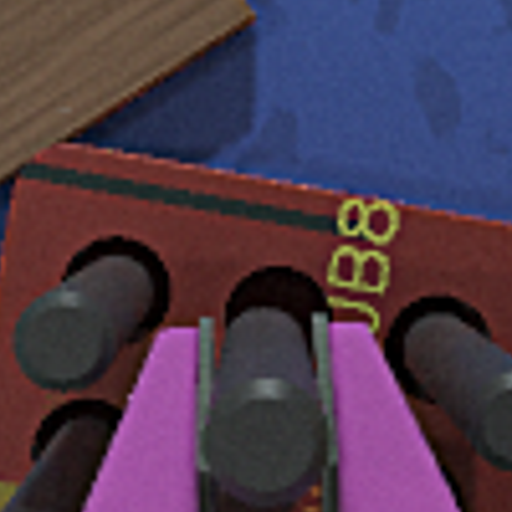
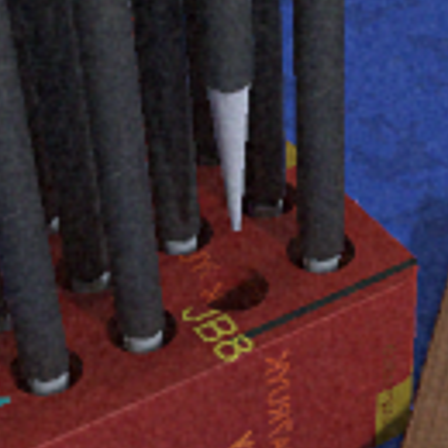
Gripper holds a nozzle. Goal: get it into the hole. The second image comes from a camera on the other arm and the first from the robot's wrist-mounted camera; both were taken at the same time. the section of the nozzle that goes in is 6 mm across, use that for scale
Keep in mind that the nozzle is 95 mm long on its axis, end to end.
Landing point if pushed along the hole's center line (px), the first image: (262,323)
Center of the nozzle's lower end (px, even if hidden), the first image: (263,330)
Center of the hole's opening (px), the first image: (278,320)
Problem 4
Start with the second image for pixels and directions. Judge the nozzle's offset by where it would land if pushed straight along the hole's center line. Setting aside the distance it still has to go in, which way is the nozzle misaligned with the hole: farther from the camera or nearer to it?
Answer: Farther
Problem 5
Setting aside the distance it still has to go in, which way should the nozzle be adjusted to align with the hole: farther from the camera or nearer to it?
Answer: Nearer
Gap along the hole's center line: 10.2 mm
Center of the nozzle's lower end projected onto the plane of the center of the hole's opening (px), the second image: (239,283)
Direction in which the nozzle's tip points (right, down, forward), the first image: [-0.06, -0.04, 1.00]
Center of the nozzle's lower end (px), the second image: (236,229)
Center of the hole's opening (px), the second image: (233,288)
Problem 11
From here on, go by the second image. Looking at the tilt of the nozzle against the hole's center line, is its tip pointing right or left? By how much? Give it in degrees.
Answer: 0°
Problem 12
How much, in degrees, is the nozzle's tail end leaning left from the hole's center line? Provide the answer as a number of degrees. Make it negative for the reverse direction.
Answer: 0
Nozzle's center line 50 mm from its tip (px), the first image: (264,375)
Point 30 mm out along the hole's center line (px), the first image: (283,342)
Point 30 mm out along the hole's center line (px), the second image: (222,118)
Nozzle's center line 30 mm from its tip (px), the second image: (225,46)
